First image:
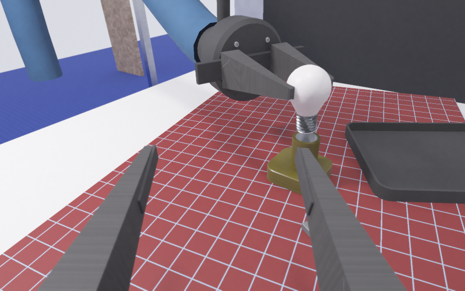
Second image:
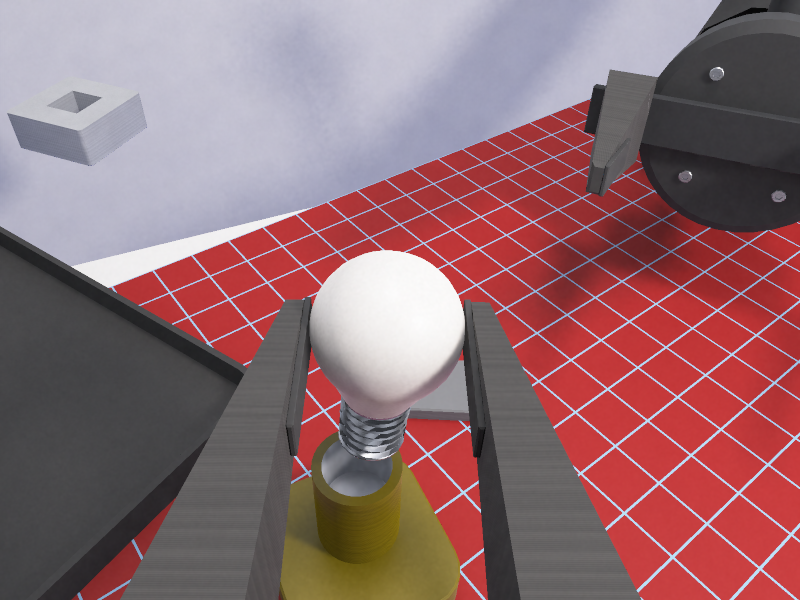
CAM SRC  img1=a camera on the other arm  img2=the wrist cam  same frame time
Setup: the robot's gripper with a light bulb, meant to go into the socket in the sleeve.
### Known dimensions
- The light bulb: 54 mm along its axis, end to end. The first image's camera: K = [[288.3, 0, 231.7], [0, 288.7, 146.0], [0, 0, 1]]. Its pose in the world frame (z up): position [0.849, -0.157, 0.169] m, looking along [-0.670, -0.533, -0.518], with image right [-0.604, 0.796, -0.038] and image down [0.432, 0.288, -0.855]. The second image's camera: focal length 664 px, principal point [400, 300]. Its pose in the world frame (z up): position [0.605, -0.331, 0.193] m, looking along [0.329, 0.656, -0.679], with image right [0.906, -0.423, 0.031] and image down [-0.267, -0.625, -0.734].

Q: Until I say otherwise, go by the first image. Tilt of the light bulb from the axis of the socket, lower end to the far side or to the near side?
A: far side

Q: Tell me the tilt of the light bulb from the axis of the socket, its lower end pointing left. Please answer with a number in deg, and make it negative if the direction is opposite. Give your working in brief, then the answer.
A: Lower end at [306, 129]
50 mm back along its center line: [309, 71]
If it were straight, that would be at [312, 69]
The difference has a component of 3.3 px left
At about 1.4 px/mm, that's 3.3 / 1.4 = 2.4 mm
Its upper end leans asin(2.4 / 50) = 3° that way, so its lower end points right
So: -3

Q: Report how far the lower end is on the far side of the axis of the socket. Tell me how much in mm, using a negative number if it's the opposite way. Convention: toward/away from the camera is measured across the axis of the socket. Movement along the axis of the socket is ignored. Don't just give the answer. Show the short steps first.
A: The first image: lower end at [306, 129], socket at [306, 136]
The second image: lower end at [370, 434], socket at [357, 464]
Let g be the gap along the axis, d the offset away from the first image's camera, and s the offset to the right in the first image
s ≈ -0.9 mm
In the first image it looks 6.4 mm out along the axis: 0.88 g + 0.48 d = 6.4
In the second image it looks 7.1 mm out along the axis: 0.55 g - 0.57 d + 0.61 s = 7.1
Solving: g = 9.6 mm, d = -4.2 mm
So: -4.2
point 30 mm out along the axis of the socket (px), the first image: [310, 104]
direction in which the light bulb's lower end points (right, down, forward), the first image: [0.11, 0.81, 0.58]
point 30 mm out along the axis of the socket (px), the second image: [355, 390]
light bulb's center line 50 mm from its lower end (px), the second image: [394, 282]
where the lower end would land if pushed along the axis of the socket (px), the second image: [370, 456]
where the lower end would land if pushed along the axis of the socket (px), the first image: [305, 139]
